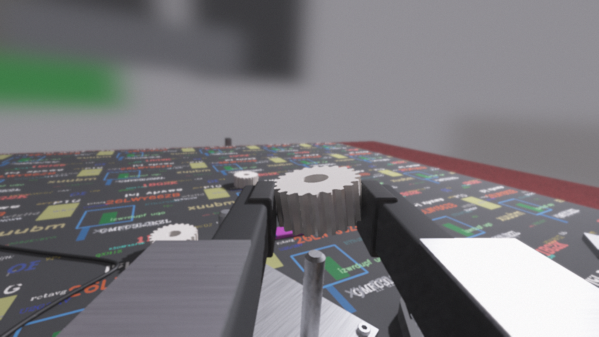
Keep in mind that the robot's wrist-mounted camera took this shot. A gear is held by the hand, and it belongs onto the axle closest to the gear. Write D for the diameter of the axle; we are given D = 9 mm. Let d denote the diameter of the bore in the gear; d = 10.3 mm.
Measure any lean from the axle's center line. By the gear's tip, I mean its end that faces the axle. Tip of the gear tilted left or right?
Right
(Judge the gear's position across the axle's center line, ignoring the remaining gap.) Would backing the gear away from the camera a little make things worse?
No
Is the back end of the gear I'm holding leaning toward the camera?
Yes.
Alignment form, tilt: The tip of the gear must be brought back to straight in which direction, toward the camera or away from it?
The tip must be brought back 2.6° toward the camera.
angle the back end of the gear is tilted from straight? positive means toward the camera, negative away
+2.6°
